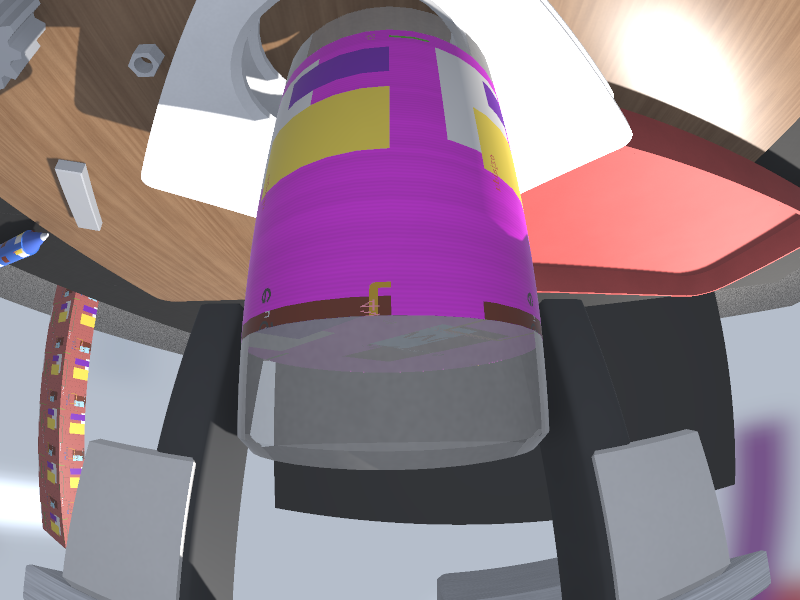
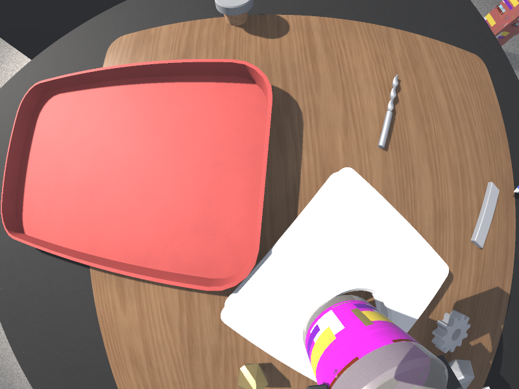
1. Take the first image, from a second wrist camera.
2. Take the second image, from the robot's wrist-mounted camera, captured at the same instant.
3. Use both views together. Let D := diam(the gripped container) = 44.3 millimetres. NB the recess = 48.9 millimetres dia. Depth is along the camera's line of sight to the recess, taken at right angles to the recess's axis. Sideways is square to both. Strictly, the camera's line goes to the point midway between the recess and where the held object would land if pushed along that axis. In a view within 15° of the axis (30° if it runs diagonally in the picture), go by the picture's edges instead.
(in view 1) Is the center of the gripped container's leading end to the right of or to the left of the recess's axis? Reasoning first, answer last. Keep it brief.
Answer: Leading end at x=389, y=87, recess at x=349, y=82
Gap along the axis ≈ 0.1 mm
Pushed straight in, it lands at x=389, y=87
Its miss has a component of 40.5 px to the right
Scale that way ≈ 4.56 px/mm
Offset = 40.5 / 4.56 = 8.9 mm
=> Right
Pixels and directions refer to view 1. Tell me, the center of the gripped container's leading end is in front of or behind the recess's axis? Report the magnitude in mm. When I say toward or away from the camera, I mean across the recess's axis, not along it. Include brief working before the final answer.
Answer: View 1: leading end at x=389, y=87, recess at x=349, y=82
View 2: leading end at x=339, y=328, recess at x=353, y=329
Let g be the gap along the axis, d the offset away from view 1's camera, and s the offset to the right in view 1
s ≈ 8.9 mm
In view 1 it looks 0.5 mm out along the axis: 0.63 g + 0.77 d - 0.06 s = 0.5
In view 2 it looks -5.5 mm out along the axis: 0.58 g - 0.6 d - 0.55 s = -5.5
Solving: g = 0.2 mm, d = 1.2 mm
=> Behind, 1.2 mm
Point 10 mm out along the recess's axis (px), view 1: x=346, y=112
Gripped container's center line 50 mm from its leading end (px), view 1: x=391, y=304
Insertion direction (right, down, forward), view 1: [-0.02, -0.95, 0.31]
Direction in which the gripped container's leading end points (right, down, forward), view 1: [-0.02, -0.95, 0.31]
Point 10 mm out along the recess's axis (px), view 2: x=359, y=337
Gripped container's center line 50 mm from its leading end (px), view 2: x=374, y=378
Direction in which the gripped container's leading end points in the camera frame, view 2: [0.00, 0.07, 1.00]
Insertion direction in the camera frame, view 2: [0.00, 0.07, 1.00]
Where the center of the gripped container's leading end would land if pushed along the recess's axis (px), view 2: x=339, y=328
